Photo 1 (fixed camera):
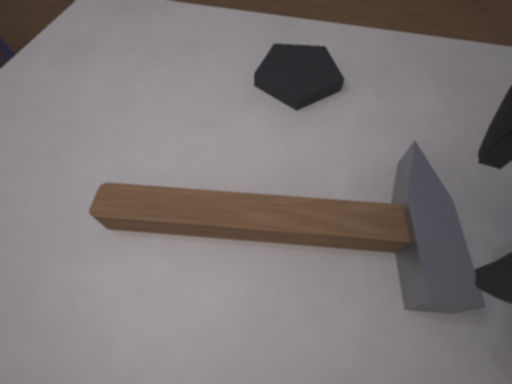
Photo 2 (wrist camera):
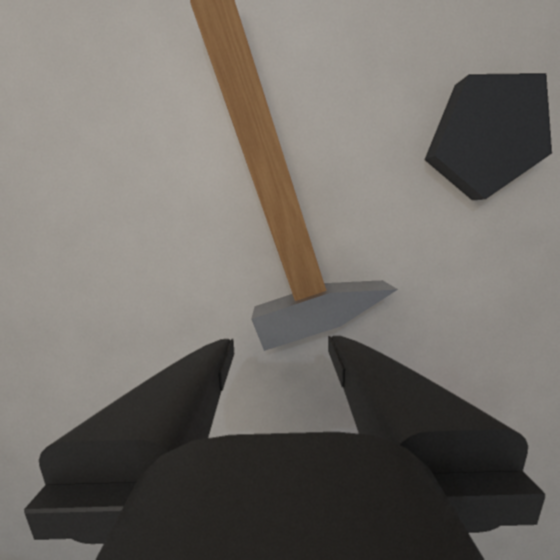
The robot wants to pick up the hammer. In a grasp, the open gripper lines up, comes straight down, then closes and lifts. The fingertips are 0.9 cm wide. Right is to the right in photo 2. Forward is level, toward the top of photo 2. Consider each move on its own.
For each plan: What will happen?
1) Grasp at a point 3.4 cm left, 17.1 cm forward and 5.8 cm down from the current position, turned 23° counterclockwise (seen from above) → The fingers miss it, and close on air.
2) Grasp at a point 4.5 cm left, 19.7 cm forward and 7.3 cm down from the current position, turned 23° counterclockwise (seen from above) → It slips out as the fingers close.
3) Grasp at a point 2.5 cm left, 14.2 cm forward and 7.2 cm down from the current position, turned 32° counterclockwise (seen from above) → It swings in the fingers, since they grip too far from its center of mass.
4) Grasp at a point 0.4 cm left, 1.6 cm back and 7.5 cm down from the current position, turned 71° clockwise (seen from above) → It's held firmly, and lifts cleanly.
